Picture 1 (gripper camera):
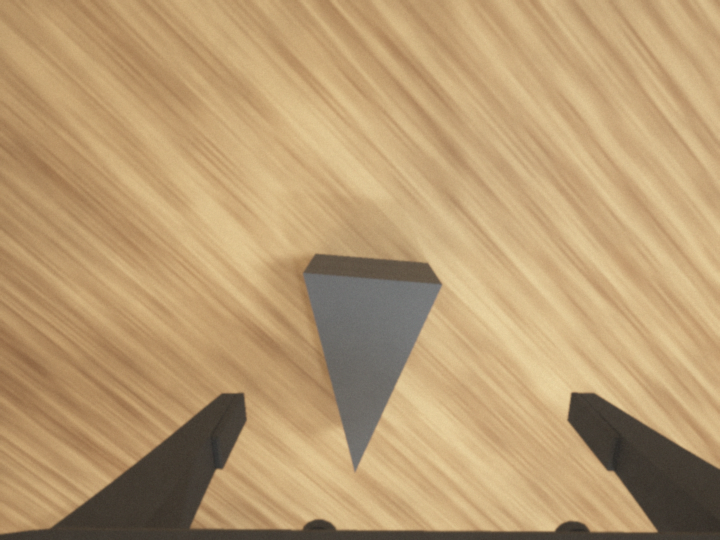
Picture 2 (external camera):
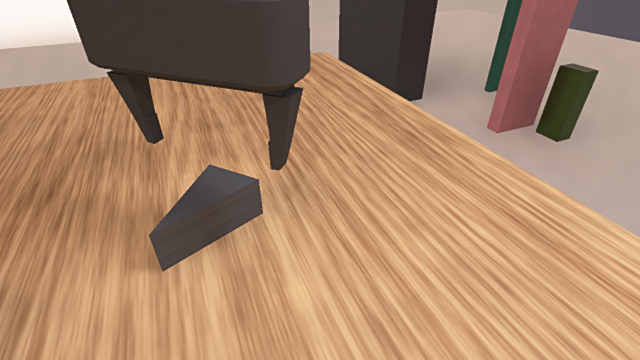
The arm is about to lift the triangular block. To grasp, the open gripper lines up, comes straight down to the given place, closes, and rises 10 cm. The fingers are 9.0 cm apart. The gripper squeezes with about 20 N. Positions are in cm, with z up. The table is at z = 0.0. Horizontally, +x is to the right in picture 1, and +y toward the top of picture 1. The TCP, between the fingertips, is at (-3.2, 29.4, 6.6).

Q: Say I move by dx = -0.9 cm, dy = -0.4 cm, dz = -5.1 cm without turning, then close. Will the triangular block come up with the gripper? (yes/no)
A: yes

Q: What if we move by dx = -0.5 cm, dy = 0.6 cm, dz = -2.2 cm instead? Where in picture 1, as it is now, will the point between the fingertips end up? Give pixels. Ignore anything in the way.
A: (384, 350)

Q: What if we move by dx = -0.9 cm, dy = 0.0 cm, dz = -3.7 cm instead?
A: (370, 346)

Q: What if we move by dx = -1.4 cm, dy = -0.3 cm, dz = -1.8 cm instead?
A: (358, 381)

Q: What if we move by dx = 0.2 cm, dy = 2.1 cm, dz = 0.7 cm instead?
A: (419, 349)
